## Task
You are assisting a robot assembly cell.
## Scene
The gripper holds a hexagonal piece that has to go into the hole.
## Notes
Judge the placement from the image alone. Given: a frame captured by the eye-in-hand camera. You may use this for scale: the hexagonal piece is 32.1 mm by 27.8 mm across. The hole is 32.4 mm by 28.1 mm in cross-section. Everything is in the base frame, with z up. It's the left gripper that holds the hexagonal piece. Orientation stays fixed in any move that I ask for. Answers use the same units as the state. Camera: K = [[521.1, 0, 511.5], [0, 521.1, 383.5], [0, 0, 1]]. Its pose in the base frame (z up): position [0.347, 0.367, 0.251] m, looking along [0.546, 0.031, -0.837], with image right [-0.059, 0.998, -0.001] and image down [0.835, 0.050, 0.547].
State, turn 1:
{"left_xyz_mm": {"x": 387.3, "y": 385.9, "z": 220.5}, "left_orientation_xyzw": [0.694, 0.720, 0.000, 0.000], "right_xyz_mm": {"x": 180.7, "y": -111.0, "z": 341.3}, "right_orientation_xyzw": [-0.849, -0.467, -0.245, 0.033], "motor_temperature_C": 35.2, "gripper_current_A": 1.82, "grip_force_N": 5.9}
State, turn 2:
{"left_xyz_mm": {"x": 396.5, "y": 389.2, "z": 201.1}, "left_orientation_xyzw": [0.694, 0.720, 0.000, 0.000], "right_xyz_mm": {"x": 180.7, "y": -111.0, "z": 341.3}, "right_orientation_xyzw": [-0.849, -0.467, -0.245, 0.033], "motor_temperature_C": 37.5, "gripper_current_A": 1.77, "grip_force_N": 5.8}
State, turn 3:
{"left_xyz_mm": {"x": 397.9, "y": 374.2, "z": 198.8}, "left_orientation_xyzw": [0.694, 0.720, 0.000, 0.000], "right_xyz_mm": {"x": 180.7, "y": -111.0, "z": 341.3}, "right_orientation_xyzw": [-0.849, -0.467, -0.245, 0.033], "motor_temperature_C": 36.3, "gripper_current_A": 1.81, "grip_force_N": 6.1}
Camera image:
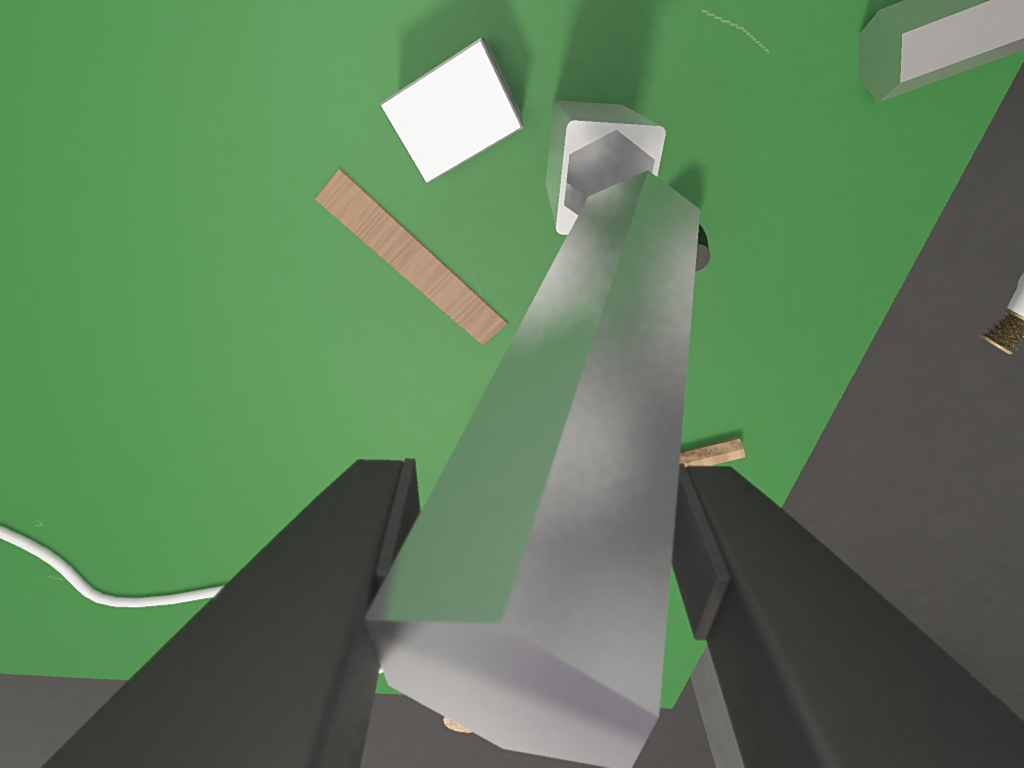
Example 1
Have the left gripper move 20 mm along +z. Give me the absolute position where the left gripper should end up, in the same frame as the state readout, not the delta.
{"x": 397.9, "y": 374.2, "z": 218.8}
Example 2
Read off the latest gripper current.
1.81 A
